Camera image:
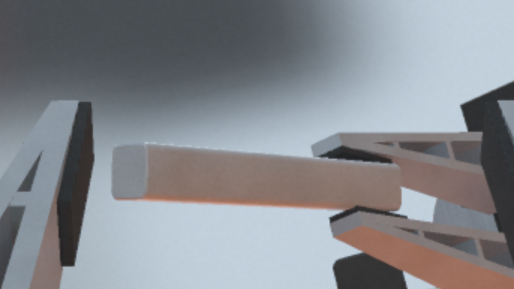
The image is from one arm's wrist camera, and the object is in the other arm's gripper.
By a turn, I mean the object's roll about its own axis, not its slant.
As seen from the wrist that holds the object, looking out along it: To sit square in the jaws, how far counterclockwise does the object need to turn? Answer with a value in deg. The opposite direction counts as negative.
-19

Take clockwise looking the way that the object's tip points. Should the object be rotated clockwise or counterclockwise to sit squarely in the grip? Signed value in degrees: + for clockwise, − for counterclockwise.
+19

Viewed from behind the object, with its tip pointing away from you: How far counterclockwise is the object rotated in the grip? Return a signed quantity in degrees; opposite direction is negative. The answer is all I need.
+19

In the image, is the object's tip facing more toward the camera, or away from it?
toward
